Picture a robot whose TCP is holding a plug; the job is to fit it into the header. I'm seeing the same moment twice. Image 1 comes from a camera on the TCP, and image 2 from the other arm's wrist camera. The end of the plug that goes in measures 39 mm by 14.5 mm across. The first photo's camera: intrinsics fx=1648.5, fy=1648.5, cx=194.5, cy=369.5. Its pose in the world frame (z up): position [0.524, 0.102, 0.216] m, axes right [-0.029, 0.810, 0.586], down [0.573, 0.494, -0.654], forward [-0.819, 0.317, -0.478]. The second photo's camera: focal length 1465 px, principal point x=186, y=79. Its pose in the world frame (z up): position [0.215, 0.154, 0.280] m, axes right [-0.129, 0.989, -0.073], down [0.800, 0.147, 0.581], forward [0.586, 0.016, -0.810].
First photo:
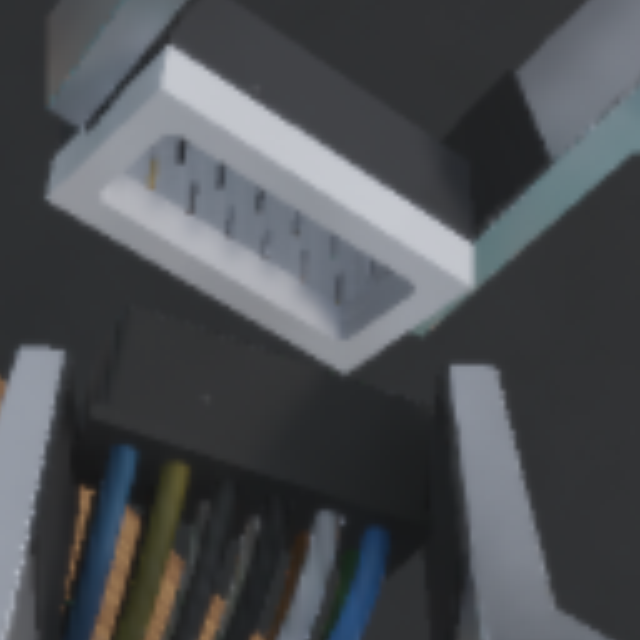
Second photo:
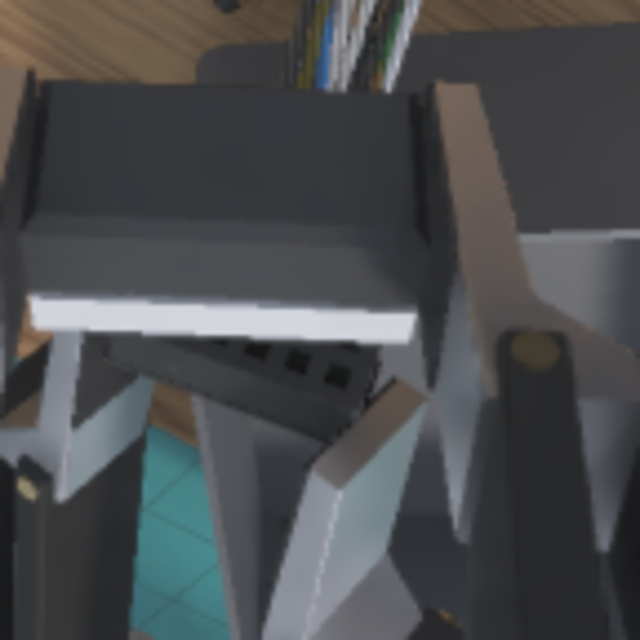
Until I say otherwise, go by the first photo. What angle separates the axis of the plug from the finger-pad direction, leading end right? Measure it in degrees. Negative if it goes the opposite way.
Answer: 6.9

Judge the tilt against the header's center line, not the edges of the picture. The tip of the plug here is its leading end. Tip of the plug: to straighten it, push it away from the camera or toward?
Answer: Away

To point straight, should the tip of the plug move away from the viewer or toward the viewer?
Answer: away

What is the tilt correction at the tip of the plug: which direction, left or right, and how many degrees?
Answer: Left, 4.3°

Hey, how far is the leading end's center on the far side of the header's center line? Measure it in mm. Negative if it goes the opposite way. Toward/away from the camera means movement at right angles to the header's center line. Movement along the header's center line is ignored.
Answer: 3

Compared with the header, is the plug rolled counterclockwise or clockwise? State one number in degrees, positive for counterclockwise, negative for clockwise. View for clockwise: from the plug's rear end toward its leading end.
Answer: 18.5

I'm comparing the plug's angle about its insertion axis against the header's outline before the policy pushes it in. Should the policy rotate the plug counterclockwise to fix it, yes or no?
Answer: No.

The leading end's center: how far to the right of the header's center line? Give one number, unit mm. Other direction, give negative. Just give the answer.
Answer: 2

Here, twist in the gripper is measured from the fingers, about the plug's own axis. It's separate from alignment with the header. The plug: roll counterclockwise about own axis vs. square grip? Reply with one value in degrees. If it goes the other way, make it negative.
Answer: -18.7

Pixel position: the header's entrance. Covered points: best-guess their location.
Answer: x=261, y=243

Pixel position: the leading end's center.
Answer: x=265, y=386

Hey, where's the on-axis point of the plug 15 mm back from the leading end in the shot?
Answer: x=245, y=496

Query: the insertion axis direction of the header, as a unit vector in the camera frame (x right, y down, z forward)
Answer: [0.10, -0.77, 0.63]

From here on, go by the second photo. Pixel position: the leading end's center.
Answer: x=245, y=322

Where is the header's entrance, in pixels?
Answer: x=223, y=257

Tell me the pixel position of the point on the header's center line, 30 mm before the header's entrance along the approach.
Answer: x=220, y=363

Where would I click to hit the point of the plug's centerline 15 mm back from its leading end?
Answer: x=242, y=360

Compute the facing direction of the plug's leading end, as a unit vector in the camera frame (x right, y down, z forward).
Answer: [0.01, -0.54, -0.84]

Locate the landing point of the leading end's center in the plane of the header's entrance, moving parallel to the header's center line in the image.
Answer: x=250, y=249

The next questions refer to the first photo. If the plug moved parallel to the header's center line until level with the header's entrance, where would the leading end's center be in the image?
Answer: x=276, y=262
